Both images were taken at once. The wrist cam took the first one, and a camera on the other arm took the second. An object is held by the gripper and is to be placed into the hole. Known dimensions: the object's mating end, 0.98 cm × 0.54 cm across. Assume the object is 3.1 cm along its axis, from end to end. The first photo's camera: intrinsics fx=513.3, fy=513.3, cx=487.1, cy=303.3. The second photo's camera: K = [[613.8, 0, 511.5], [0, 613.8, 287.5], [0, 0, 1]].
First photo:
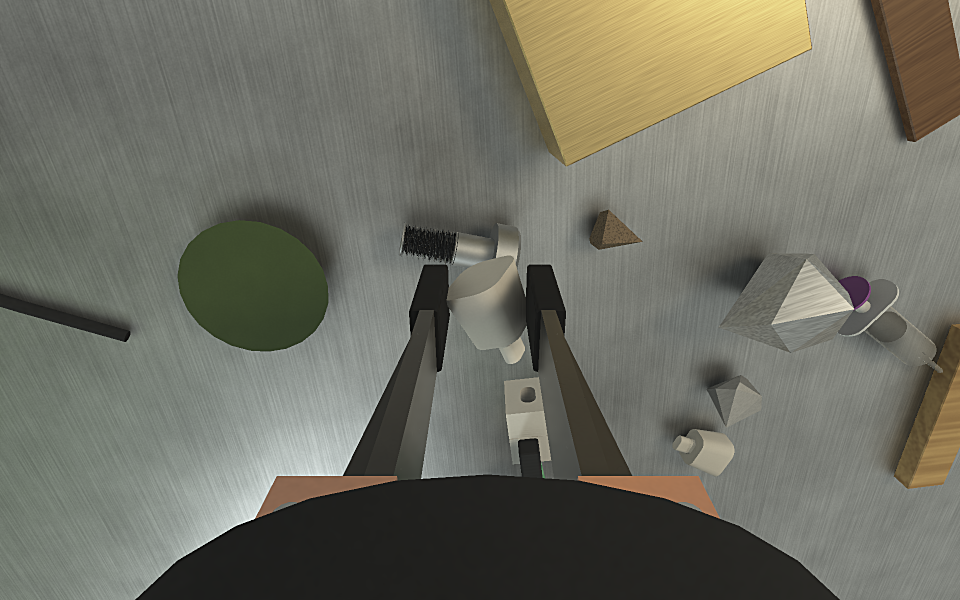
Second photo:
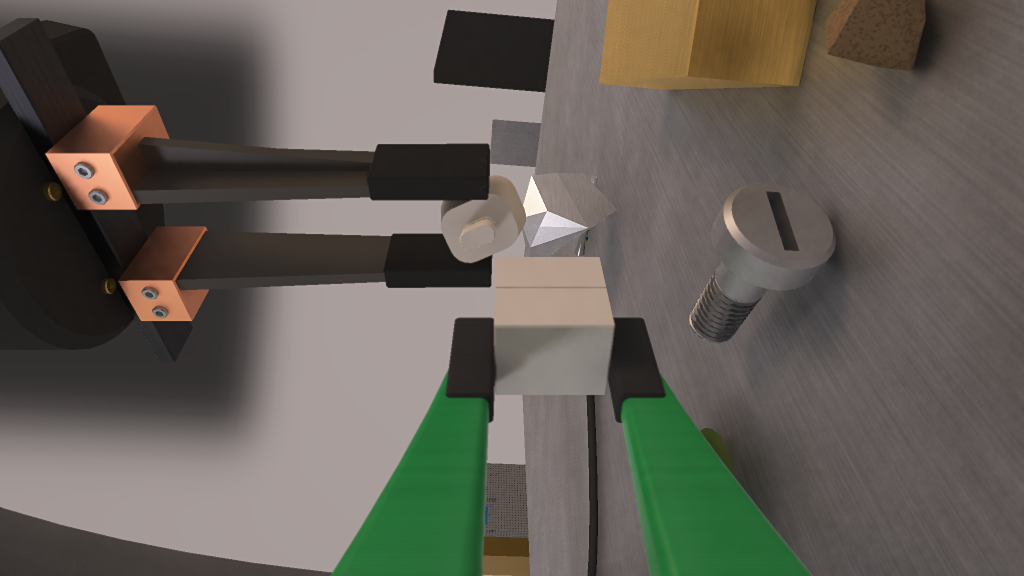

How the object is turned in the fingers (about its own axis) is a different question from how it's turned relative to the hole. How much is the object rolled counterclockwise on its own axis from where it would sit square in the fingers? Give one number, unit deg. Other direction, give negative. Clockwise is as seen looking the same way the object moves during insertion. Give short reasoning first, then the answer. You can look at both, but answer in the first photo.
Across its tip, its midline runs from (509, 356) to (522, 354)
Square in the fingers, that would run from (508, 358) to (523, 352)
So it's rolled about 24° clockwise
=> -24

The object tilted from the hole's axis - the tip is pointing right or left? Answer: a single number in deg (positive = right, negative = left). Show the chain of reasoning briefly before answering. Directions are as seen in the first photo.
Tip at (515, 355)
30 mm back along its center line: (479, 278)
If it were straight, that would be at (505, 272)
The difference has a component of 27.4 px left
At about 3.23 px/mm, that's 27.4 / 3.23 = 8.5 mm
Its tail end leans asin(8.5 / 30) = 16° that way, so its tip points right
=> 16

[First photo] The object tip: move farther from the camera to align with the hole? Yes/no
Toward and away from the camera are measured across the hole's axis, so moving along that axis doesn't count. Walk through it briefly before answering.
The first photo: tip at (515, 355), hole at (527, 394)
The second photo: tip at (477, 237), hole at (546, 290)
Let g be the gap along the axis, d the offset away from the first photo's camera, and s the offset to the right in the first photo
s ≈ -2.6 mm
In the first photo it looks 13.1 mm out along the axis: 0.82 g + 0.58 d = 13.1
In the second photo it looks -17.1 mm across the axis (right is positive): 0.99 d + 0.1 s = -17.1
Solving: g = 28.0 mm, d = -17.0 mm
=> Yes

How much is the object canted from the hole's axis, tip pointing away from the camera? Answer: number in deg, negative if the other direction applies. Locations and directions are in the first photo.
-1

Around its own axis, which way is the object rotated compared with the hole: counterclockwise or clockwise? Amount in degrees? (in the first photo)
24° clockwise

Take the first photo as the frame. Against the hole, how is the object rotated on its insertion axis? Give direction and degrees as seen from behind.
Clockwise 24°

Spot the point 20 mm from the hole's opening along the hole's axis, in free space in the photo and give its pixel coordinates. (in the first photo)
(522, 349)

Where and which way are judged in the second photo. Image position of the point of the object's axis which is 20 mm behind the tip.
(481, 221)

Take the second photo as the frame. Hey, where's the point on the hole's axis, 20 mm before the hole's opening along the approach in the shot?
(542, 245)

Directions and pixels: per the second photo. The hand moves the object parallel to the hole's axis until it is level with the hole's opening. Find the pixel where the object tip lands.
(471, 300)

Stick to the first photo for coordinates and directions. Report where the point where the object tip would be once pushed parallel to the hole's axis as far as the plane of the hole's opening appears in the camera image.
(524, 423)

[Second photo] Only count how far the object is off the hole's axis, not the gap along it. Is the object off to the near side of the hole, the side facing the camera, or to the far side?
far

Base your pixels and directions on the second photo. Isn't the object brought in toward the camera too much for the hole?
No
